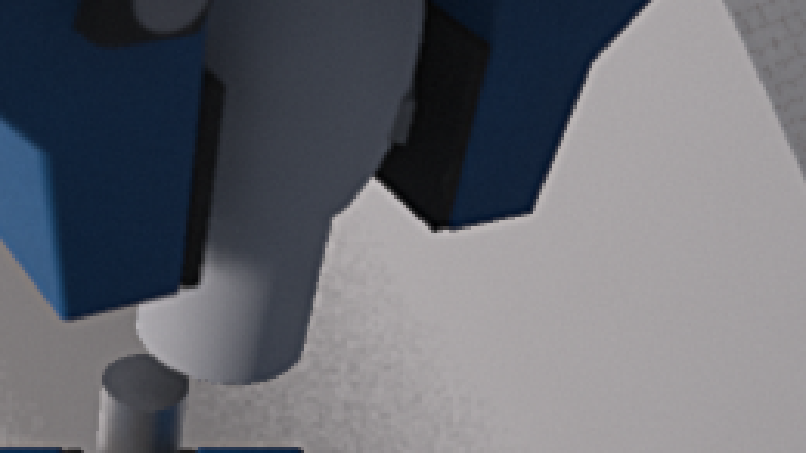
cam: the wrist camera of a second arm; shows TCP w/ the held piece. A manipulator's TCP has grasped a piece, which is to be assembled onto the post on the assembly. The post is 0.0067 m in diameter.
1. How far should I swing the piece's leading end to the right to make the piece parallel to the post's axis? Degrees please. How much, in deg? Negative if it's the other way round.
2

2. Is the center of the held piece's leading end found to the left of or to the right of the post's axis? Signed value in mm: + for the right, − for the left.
5.2

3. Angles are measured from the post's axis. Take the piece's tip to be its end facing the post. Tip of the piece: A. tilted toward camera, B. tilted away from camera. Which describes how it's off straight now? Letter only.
A

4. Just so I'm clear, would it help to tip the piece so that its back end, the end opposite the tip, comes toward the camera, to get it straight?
Yes

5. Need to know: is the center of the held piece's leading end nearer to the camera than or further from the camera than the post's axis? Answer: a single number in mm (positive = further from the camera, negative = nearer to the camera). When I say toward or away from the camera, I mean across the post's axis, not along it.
3.1

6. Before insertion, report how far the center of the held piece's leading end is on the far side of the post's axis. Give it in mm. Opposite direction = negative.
3.1
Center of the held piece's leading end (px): (219, 335)
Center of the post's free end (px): (146, 381)
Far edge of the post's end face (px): (150, 354)
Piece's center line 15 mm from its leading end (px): (250, 166)
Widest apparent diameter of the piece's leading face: 168 px
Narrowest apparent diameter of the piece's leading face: 94 px
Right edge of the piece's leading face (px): (302, 349)
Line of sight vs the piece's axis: 56°
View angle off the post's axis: 50°
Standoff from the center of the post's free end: 2.9 mm
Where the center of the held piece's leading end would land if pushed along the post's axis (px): (215, 364)
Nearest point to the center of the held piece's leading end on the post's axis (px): (149, 352)
